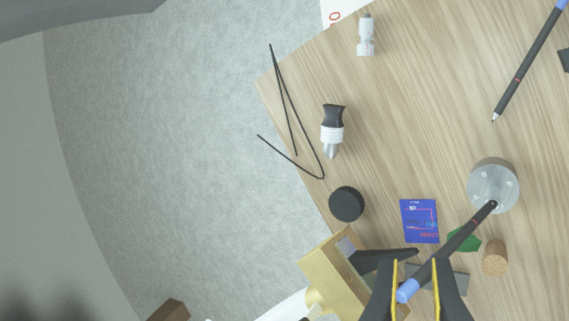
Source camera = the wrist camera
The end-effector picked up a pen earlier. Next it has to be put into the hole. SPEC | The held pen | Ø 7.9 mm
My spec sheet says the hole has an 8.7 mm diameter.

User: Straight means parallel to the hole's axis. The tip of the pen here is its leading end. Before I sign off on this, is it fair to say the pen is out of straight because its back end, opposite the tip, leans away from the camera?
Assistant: No

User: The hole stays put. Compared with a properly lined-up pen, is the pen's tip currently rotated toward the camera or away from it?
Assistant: The tip is rotated 2° away from the camera.

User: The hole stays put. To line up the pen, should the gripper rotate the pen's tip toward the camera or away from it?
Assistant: Rotate the tip 2° toward the camera.

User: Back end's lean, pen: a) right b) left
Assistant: b

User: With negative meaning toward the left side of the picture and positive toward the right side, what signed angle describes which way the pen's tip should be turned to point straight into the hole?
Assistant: -17°

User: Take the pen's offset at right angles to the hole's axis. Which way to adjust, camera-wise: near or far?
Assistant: Far.
